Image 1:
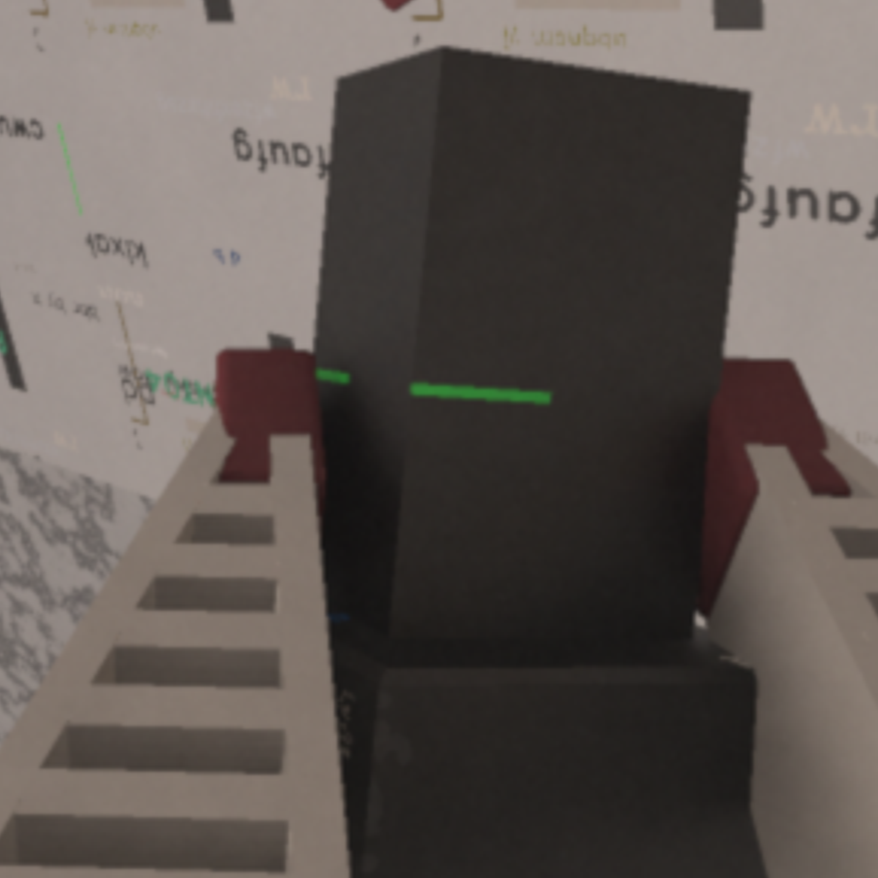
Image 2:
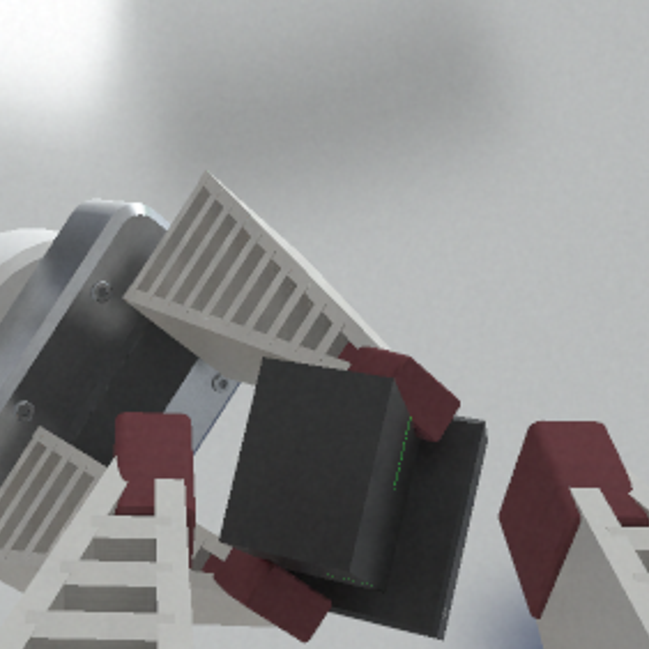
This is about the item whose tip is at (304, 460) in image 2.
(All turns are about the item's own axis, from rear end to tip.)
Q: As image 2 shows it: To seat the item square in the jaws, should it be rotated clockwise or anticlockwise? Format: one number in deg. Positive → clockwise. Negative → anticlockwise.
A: +19
